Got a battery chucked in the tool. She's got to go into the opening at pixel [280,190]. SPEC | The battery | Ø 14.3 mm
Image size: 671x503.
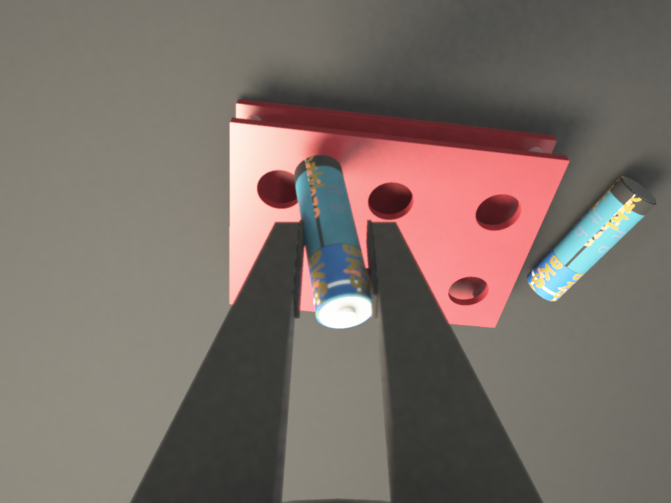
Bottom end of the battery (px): [317, 172]
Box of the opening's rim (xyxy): [256, 169, 303, 209]
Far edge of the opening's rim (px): [278, 208]
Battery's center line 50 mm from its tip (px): [345, 312]
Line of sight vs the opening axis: 34°
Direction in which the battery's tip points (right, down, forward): [-0.15, -0.76, 0.64]
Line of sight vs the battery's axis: 42°
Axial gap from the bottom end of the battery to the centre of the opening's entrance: 6.5 mm
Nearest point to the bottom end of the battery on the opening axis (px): [278, 201]
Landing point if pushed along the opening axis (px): [318, 161]
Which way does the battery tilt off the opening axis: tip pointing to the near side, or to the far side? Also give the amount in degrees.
Near side, 9°
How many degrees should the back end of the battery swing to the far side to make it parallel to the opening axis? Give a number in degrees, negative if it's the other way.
-9
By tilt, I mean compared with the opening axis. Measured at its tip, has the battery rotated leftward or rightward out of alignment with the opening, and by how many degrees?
Leftward, 10°
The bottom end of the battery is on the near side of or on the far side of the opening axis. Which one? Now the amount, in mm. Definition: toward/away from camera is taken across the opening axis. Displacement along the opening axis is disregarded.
Near side, 11.8 mm
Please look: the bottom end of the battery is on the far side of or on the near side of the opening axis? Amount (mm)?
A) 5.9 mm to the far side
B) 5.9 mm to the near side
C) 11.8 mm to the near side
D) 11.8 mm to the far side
C
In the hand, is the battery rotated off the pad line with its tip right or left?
Left
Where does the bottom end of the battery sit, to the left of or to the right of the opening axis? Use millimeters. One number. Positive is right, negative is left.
11.0
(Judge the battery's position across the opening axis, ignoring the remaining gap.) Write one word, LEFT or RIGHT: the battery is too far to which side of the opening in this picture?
RIGHT
